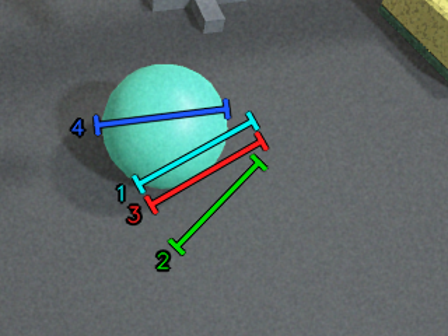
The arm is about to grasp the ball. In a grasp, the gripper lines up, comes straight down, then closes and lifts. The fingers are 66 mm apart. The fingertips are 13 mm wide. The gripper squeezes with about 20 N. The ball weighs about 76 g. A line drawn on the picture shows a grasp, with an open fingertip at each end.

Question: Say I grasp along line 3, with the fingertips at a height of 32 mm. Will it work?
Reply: No
